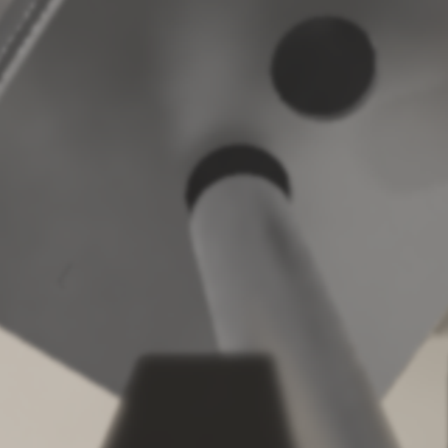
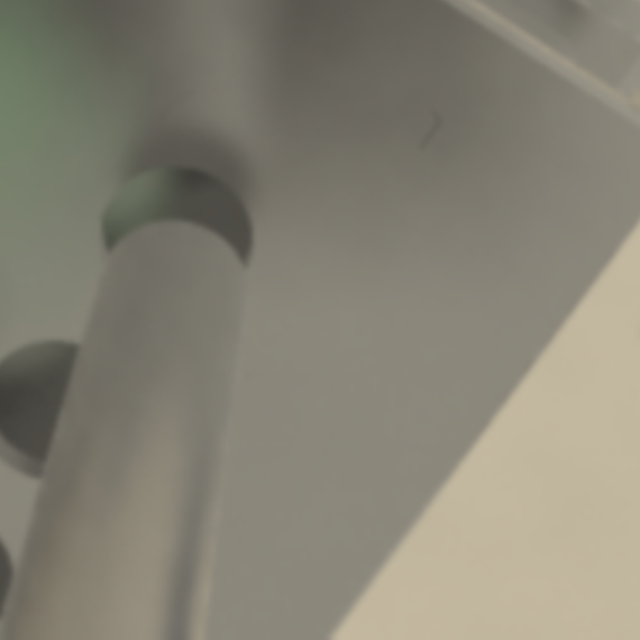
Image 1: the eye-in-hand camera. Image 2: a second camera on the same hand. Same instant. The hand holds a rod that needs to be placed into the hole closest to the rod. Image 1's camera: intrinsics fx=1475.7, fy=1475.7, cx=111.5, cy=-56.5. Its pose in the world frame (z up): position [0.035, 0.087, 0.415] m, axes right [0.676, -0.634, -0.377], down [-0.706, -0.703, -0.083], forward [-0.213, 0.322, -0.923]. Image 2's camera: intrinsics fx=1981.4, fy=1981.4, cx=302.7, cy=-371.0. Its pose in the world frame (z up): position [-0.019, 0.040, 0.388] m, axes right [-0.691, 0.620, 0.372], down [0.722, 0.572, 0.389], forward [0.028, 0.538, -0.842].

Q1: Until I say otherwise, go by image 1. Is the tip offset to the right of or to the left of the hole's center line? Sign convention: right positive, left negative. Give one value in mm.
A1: -0.2
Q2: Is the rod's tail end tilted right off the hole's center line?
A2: Yes
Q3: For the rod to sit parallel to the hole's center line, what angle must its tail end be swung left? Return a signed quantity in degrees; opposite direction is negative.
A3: 2
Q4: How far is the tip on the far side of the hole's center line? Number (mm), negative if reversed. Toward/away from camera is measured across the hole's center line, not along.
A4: 0.1
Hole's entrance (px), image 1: (238, 195)
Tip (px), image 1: (242, 224)
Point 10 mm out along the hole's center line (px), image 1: (253, 252)
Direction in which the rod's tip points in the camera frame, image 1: [-0.04, -0.17, 0.98]
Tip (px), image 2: (173, 291)
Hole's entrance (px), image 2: (175, 240)
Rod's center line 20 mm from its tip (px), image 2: (112, 581)
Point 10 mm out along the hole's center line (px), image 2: (160, 352)
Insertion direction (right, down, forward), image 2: [0.00, -0.16, 0.99]
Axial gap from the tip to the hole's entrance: 5.0 mm
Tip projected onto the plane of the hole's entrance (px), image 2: (180, 237)
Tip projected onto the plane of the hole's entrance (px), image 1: (235, 197)
